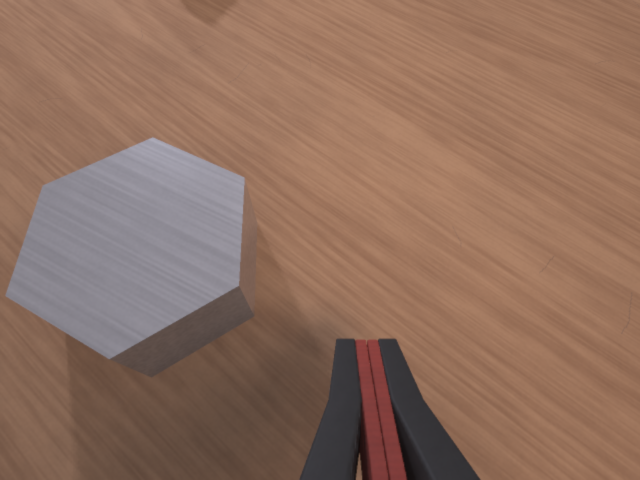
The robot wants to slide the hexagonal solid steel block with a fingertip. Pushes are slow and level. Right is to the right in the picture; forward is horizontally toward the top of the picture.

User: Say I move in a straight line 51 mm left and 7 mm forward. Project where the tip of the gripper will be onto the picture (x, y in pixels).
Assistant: (151, 333)

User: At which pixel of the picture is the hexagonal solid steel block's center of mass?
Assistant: (152, 253)

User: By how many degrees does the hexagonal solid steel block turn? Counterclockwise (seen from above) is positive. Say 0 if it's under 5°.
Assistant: -23

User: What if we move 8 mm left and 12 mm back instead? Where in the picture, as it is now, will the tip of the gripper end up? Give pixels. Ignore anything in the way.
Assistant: (331, 419)

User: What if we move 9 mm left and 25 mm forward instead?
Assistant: (326, 265)

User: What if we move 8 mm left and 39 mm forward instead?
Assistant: (328, 219)

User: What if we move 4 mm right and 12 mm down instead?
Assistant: (375, 372)
